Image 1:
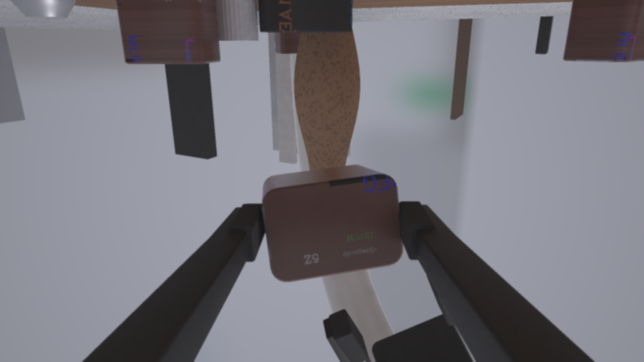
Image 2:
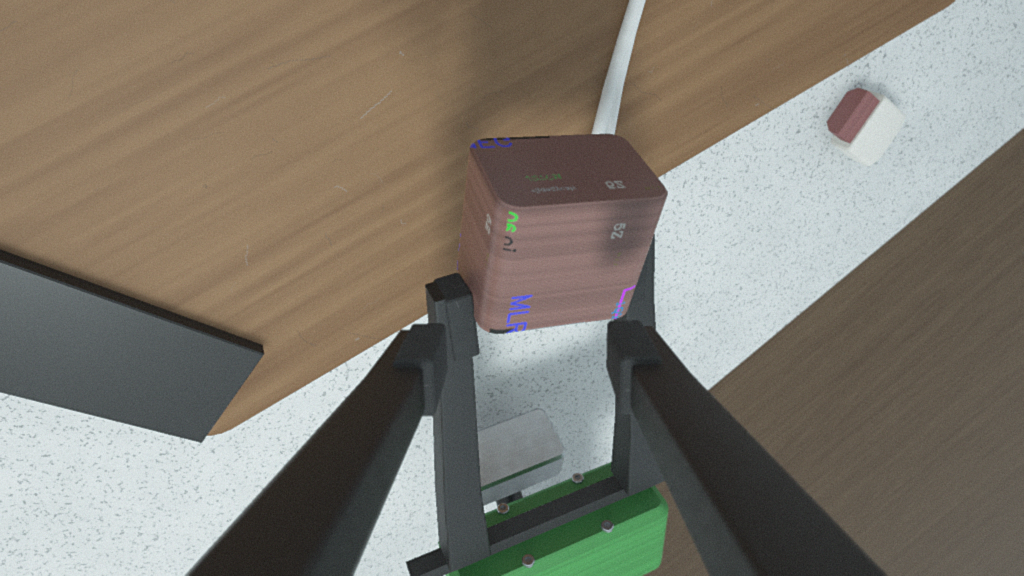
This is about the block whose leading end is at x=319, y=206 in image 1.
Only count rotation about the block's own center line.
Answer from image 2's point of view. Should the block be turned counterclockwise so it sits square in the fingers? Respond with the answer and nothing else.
Yes
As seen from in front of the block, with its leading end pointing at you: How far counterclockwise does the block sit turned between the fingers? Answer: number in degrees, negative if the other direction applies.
-6
